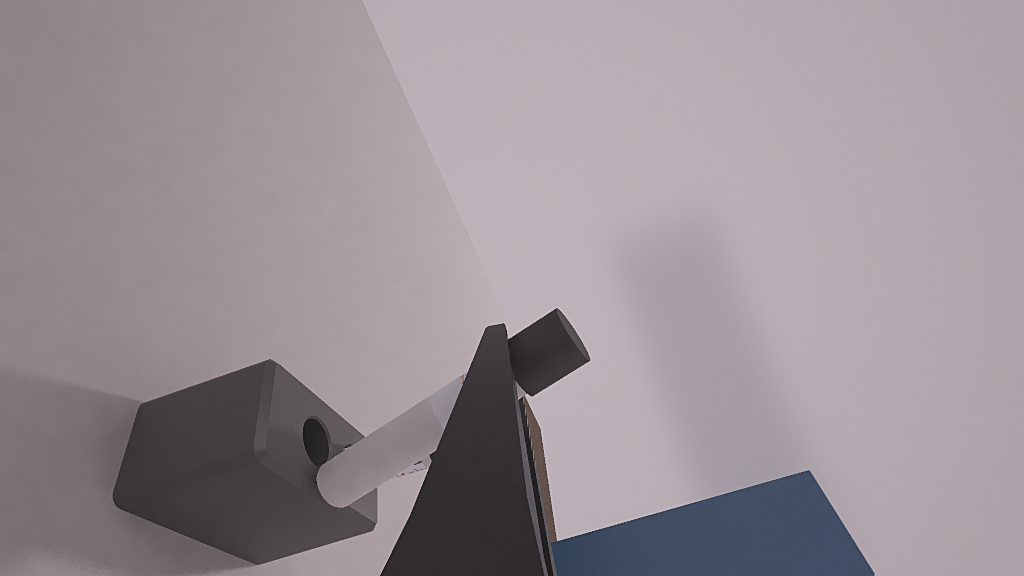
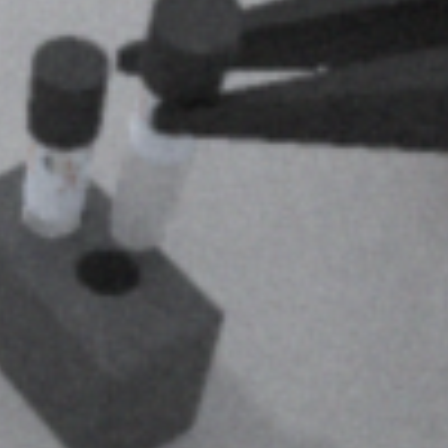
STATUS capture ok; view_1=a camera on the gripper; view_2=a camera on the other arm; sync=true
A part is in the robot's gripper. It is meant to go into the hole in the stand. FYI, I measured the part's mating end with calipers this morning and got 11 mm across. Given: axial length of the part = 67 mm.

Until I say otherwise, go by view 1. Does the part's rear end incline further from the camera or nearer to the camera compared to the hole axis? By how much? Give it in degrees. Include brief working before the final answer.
If it were straight, the part would be seen about 62° from end-on
It's seen about 57° from end-on
Its rear end leans 62 - 57 = 5° nearer to the camera, so its leading end points further from the camera
Answer: 5° nearer
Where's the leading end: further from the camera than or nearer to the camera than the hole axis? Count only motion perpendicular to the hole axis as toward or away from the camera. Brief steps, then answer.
View 1: leading end at (332, 486), hole at (317, 441)
View 2: leading end at (137, 225), hole at (108, 269)
Let g be the gap along the axis, d the offset away from view 1's camera, and s the offset downward in view 1
s ≈ 11.0 mm
In view 1 it looks 0.5 mm out along the axis: 0.88 g + 0.48 d - 0.02 s = 0.5
In view 2 it looks 3.9 mm across the axis (right is positive): -0.97 d + 0.23 s = 3.9
Solving: g = 1.6 mm, d = -1.4 mm
Answer: Nearer
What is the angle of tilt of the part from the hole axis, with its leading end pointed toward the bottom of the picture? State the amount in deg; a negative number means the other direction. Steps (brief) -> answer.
Leading end at (332, 486)
50 mm back along its center line: (509, 374)
If it were straight, that would be at (535, 423)
The difference has a component of 54.4 px toward the top of the picture
At about 4.64 px/mm, that's 54.4 / 4.64 = 11.7 mm
Its rear end leans asin(11.7 / 50) = 14° that way, so its leading end points toward the bottom of the picture
Answer: 14
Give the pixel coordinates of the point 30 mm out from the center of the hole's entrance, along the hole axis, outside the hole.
(434, 403)
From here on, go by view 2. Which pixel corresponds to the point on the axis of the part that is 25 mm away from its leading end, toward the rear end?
(156, 158)
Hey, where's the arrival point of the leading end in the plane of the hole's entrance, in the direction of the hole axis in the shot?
(136, 231)
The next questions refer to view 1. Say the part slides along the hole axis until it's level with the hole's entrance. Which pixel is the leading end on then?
(326, 488)
